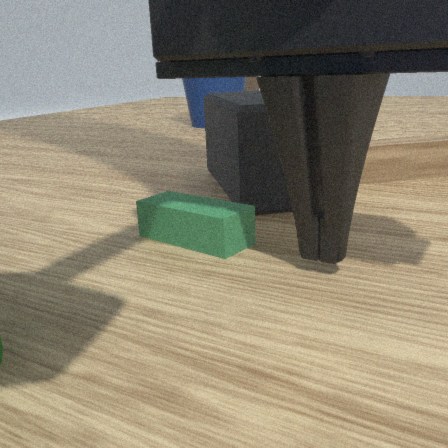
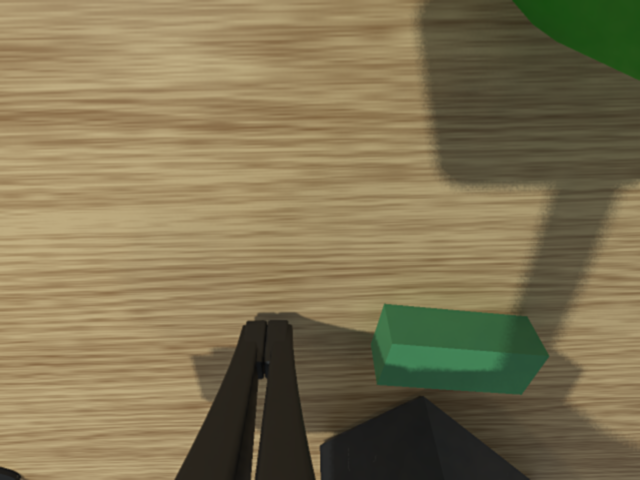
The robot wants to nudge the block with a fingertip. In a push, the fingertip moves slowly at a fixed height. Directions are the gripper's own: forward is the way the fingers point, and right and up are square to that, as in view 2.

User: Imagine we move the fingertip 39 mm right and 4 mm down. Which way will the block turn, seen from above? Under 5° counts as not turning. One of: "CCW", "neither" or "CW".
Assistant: neither

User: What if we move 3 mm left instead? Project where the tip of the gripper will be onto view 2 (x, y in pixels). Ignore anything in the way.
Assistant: (257, 328)
